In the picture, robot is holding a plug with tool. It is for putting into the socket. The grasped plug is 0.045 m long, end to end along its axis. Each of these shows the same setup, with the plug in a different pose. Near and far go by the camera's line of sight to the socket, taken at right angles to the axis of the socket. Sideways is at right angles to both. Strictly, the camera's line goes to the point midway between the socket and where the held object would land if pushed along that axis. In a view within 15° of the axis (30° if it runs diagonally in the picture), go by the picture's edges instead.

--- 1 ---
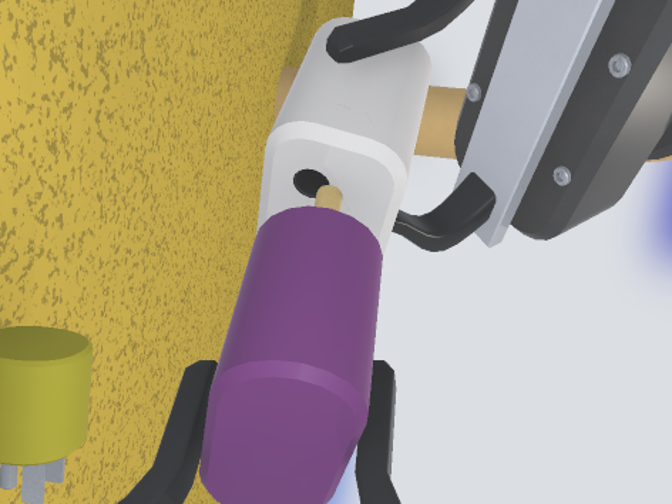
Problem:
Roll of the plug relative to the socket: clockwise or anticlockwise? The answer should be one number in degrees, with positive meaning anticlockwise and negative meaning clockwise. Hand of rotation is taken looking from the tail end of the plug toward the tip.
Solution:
-2
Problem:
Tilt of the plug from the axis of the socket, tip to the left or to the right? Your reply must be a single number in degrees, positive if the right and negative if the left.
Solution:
-5
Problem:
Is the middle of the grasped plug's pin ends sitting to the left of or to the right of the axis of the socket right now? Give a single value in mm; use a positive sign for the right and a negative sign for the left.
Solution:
3
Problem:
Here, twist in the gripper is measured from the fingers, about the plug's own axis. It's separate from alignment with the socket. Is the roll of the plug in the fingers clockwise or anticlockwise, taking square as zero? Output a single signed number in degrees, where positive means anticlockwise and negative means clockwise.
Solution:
-19

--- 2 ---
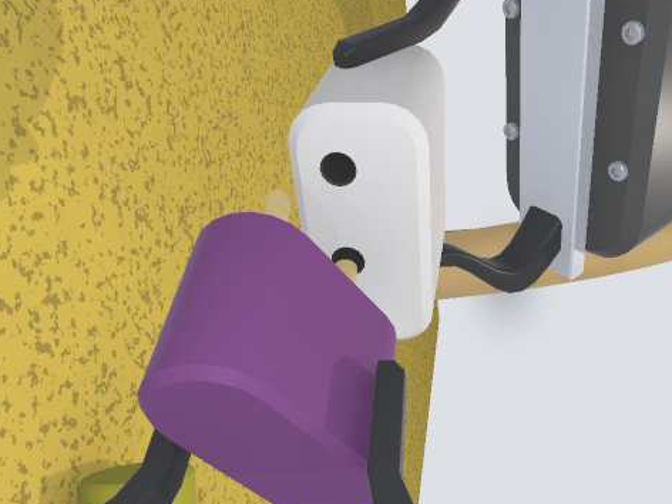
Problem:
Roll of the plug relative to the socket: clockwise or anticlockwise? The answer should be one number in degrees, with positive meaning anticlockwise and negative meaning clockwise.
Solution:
30
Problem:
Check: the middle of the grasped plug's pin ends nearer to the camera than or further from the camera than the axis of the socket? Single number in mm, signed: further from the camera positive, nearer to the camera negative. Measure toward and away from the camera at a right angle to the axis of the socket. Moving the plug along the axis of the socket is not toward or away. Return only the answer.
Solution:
4
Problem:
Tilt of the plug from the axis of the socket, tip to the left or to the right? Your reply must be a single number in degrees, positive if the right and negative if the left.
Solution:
-8
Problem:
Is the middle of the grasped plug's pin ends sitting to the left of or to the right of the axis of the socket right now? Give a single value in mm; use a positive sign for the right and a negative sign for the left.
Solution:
-4
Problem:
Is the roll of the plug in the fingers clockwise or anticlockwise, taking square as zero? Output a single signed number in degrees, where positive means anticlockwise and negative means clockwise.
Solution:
30

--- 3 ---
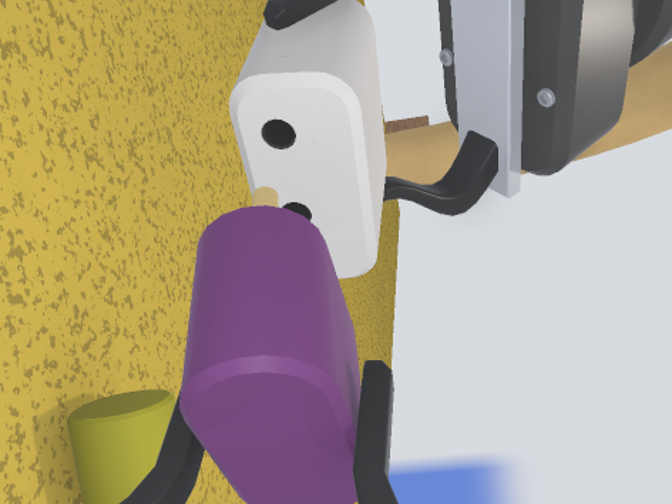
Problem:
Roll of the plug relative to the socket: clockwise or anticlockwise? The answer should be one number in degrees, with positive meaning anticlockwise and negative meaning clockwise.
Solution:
6
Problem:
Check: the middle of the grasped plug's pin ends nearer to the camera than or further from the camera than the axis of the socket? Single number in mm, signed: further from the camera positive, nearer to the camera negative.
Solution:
1
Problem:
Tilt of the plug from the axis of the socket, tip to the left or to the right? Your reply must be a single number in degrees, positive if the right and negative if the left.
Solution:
-10
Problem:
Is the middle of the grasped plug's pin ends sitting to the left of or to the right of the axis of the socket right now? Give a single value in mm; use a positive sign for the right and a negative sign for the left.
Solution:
2
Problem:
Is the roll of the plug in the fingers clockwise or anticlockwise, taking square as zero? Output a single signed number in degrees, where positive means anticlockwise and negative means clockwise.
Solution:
6

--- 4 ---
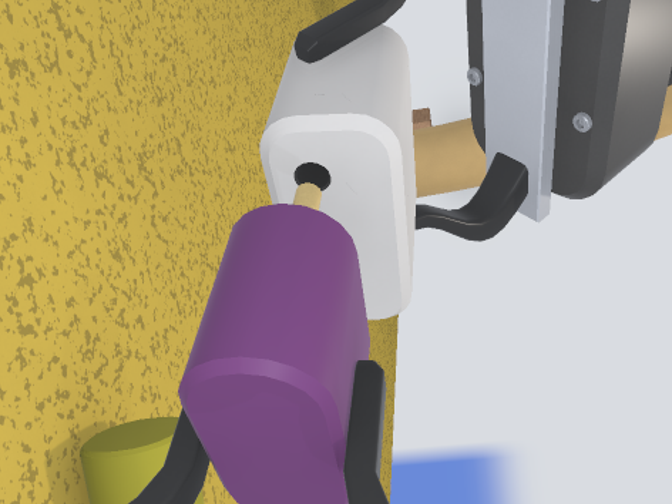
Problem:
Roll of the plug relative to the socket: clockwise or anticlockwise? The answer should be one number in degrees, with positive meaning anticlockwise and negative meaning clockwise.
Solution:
0
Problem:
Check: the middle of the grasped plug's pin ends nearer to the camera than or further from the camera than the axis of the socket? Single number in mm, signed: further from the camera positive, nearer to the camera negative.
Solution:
0
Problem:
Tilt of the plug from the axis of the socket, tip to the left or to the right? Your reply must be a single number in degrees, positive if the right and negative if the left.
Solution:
0
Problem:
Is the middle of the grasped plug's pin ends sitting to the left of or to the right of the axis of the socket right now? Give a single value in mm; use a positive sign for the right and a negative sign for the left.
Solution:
0
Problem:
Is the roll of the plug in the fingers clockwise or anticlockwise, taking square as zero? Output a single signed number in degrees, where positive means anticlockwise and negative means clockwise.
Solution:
0

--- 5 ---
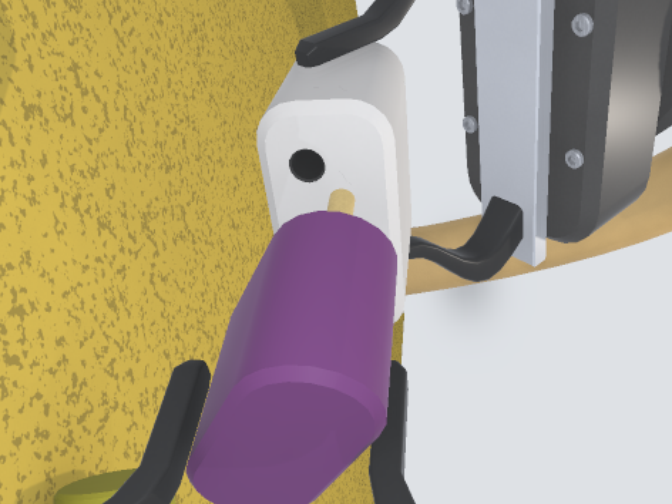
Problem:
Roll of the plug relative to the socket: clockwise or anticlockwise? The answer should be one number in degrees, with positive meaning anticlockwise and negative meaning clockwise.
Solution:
-31
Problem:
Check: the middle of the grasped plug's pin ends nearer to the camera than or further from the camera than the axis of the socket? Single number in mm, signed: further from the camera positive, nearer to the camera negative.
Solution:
1
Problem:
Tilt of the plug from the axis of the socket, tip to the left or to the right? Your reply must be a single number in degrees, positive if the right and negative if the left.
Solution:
-4
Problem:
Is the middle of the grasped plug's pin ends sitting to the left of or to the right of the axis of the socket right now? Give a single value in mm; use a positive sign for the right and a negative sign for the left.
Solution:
2
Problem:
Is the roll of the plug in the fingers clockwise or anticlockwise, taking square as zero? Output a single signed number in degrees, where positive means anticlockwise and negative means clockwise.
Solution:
-31

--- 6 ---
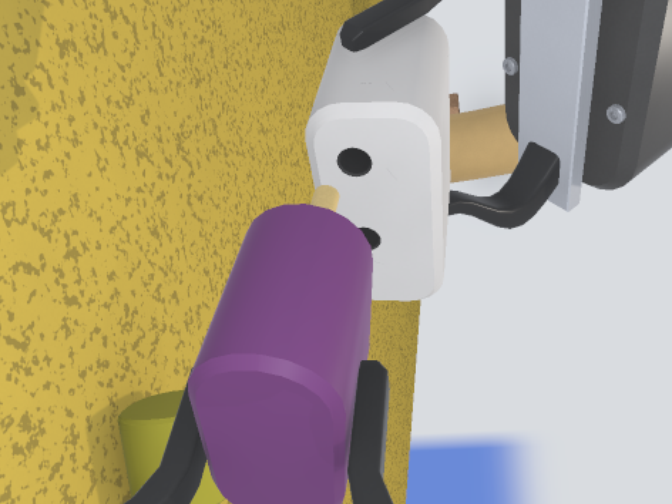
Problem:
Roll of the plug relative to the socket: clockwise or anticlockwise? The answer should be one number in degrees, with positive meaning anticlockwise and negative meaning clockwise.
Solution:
-7
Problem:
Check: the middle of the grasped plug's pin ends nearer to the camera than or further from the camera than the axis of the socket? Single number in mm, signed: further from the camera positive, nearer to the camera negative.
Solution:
0
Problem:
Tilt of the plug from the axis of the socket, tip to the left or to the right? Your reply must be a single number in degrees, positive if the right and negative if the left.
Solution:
1
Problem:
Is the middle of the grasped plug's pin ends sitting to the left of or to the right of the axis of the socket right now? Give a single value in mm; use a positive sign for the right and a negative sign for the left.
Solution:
-4
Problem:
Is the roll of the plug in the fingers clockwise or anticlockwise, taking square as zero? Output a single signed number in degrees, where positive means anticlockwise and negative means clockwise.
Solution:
-7

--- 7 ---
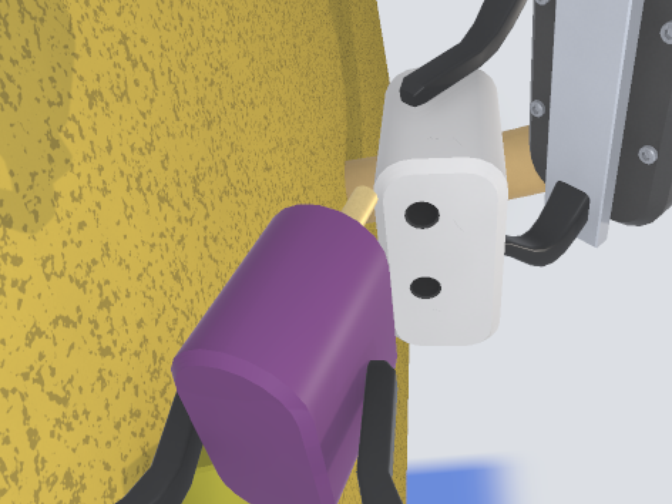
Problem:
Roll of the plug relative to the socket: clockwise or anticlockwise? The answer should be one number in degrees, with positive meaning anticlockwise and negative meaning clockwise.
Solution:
-1
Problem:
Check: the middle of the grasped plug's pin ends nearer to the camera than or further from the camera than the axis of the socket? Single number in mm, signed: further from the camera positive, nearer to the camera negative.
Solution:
-10
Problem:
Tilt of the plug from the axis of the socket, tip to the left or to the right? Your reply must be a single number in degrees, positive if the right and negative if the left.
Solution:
16
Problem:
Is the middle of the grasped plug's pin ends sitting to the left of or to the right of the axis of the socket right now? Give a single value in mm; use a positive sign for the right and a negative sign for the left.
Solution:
-10
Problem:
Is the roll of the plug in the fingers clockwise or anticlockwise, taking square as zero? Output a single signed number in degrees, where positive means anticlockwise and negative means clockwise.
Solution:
-1
